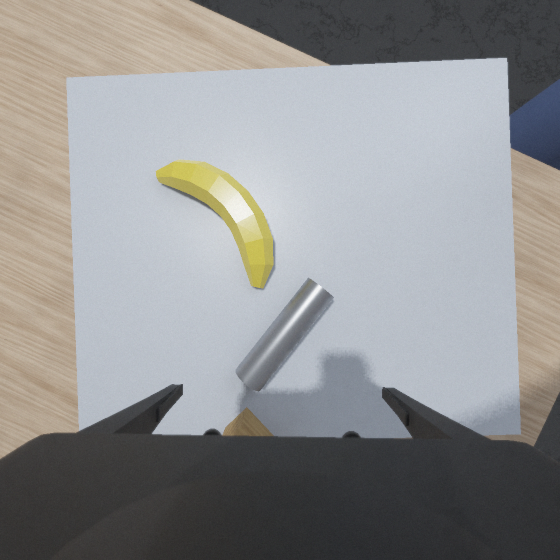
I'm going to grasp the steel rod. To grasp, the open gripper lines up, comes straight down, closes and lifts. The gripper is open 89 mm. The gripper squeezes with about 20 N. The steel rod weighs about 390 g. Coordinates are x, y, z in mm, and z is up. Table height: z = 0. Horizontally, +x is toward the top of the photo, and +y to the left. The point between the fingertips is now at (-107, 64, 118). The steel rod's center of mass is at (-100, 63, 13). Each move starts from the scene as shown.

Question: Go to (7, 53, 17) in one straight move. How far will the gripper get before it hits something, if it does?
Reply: About 140 mm

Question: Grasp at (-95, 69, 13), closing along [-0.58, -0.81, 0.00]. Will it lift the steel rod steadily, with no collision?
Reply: Yes

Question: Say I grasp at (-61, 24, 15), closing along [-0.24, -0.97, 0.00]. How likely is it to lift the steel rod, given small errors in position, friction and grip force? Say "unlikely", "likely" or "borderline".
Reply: unlikely
